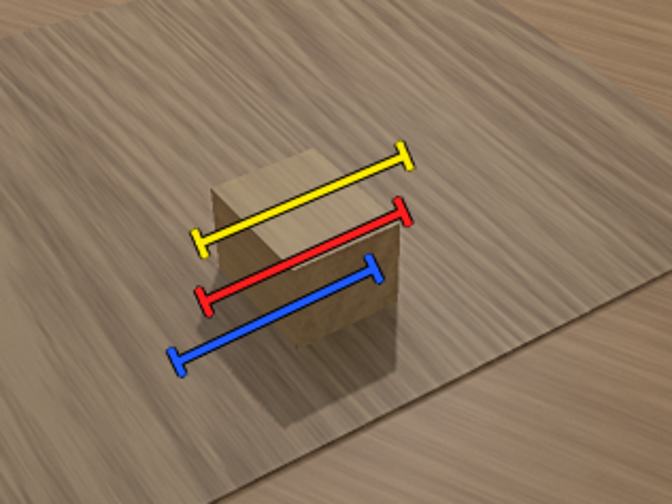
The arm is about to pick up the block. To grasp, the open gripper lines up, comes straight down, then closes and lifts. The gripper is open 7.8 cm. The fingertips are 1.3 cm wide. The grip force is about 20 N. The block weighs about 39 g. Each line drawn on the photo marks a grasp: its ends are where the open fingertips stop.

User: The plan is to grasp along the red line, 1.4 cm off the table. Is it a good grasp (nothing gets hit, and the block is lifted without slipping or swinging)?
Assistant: Yes.
